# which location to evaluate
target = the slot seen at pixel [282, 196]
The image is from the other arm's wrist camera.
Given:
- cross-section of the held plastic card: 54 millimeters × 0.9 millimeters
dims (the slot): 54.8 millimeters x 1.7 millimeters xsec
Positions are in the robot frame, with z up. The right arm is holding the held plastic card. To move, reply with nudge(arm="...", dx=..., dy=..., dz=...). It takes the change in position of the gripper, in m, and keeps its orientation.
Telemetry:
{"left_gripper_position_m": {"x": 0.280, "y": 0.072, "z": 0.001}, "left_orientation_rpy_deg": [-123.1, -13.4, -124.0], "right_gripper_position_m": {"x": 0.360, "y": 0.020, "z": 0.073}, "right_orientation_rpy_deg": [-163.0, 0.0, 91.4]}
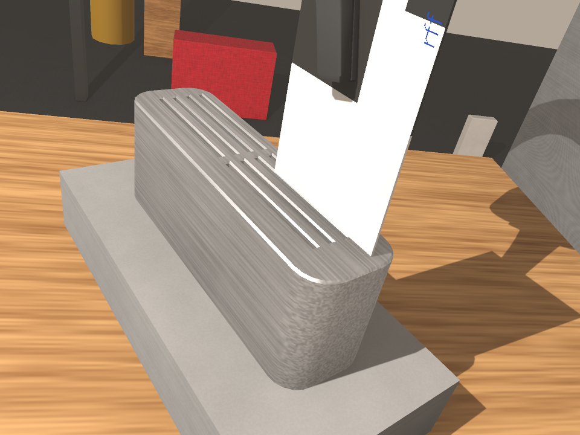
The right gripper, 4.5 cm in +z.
nudge(arm="right", dx=0.000, dy=0.000, dz=0.045)
